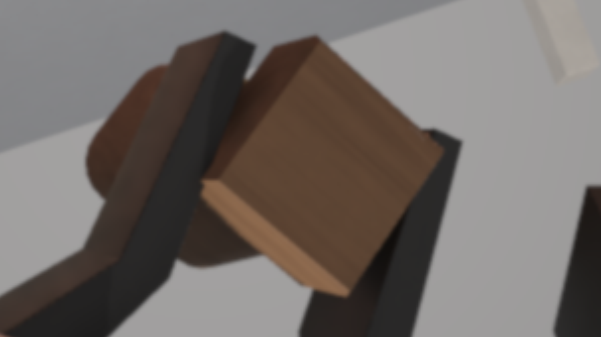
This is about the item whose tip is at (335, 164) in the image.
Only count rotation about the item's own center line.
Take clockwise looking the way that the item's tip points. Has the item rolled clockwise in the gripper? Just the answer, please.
no

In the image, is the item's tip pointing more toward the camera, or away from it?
toward
